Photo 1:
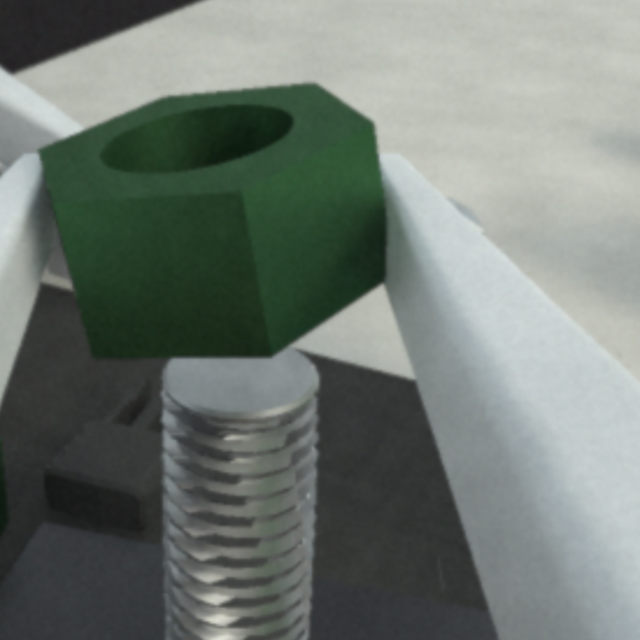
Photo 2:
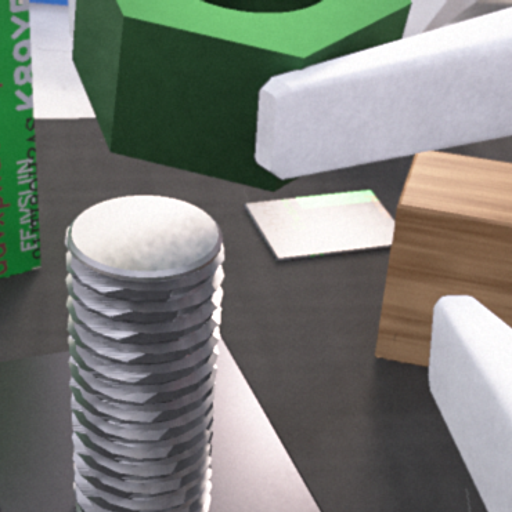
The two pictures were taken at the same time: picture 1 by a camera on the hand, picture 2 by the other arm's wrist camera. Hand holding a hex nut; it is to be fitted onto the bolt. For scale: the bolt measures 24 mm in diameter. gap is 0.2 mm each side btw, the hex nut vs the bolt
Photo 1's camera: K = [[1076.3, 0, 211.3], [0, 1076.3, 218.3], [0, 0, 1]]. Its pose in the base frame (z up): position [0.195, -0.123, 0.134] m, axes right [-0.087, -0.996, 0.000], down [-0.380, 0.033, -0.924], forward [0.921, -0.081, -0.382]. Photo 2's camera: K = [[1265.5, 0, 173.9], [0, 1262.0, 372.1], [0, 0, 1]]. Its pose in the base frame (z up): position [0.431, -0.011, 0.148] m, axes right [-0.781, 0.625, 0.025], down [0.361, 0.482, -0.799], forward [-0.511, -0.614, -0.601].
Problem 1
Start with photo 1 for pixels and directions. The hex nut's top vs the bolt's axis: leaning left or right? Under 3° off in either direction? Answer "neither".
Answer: left
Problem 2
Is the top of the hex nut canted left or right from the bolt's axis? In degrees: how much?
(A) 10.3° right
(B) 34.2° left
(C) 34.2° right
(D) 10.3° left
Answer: D
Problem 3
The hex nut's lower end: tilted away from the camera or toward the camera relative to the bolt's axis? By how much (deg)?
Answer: 0.1° toward
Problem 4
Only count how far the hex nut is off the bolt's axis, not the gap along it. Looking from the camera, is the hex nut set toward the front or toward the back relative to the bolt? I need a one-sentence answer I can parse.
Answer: It is set toward the front.
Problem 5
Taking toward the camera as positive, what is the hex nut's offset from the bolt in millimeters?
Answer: 11.1 mm
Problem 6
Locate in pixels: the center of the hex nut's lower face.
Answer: (225, 283)
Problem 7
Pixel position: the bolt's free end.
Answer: (240, 372)
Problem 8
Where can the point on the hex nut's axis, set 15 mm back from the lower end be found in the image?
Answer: (204, 177)
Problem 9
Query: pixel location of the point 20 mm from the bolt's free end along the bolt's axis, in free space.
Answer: (241, 248)
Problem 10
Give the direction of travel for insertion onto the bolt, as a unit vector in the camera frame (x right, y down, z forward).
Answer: [0.00, 0.92, 0.38]
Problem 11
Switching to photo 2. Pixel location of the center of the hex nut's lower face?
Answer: (222, 96)
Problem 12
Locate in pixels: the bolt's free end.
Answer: (145, 231)
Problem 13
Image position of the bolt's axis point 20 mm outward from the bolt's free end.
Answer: (146, 107)
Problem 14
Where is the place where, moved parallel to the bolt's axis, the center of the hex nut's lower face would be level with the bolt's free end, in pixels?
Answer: (215, 219)
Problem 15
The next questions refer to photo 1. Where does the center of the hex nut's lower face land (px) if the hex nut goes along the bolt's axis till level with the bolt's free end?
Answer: (224, 413)
